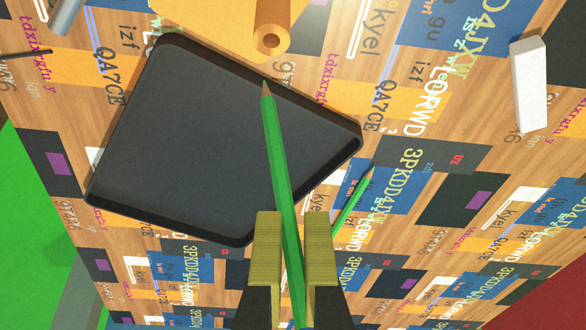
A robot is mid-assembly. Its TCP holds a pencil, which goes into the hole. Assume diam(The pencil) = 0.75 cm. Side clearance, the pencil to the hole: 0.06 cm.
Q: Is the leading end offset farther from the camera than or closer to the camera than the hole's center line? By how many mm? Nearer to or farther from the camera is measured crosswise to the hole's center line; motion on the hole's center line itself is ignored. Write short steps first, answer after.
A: Leading end at (264, 80), hole at (271, 40)
Gap along the axis ≈ 8.2 mm
Pushed straight in, it lands at (264, 70)
Its miss has a component of 29.8 px farther from the camera
Scale that way ≈ 1.66 px/mm
Offset = 29.8 / 1.66 = 18.0 mm
=> Farther, 18.0 mm
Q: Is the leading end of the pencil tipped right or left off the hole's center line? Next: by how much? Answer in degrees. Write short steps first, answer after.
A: Leading end at (264, 80)
50 mm back along its center line: (277, 160)
If it were straight, that would be at (259, 155)
The difference has a component of 18.9 px right
At about 2.29 px/mm, that's 18.9 / 2.29 = 8.3 mm
Its rear end leans asin(8.3 / 50) = 10° that way, so its leading end points left
=> Left, 10 deg
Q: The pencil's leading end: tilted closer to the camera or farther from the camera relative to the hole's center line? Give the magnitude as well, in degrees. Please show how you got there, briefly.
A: Leading end at (264, 80)
50 mm back along its center line: (277, 160)
If it were straight, that would be at (259, 155)
The difference has a component of 6.1 px farther from the camera
At about 1.49 px/mm, that's 6.1 / 1.49 = 4.1 mm
Its rear end leans asin(4.1 / 50) = 5° that way, so its leading end points closer to the camera
=> Closer, 5 deg
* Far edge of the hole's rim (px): (270, 48)
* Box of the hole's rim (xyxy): [262, 33, 280, 48]
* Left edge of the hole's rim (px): (262, 40)
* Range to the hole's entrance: 21.6 cm
